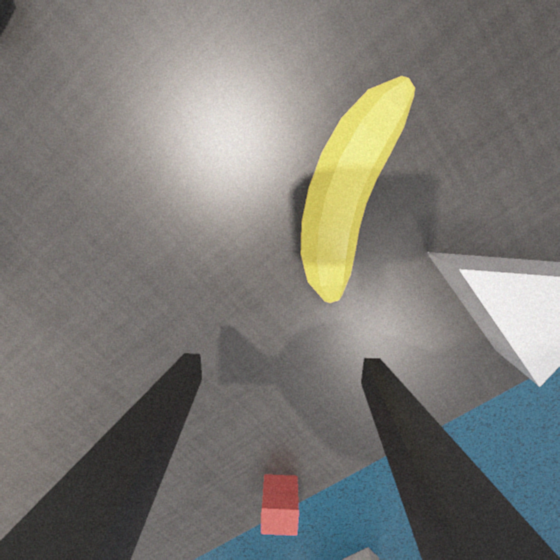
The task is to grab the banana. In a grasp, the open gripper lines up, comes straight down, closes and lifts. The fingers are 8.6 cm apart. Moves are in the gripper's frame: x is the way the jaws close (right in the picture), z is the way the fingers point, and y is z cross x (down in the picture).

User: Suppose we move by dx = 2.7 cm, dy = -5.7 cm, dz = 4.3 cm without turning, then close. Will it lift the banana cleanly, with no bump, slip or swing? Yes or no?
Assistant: Yes

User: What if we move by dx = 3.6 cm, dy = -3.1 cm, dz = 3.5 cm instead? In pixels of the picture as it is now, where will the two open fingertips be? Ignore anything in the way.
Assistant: (272, 289) and (413, 292)

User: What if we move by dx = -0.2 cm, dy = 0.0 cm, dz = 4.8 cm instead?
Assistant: (216, 324) and (342, 328)

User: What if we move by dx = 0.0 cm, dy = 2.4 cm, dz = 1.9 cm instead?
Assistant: (212, 381) and (350, 384)

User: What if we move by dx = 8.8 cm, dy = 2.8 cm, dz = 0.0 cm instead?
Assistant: (359, 412) and (514, 417)
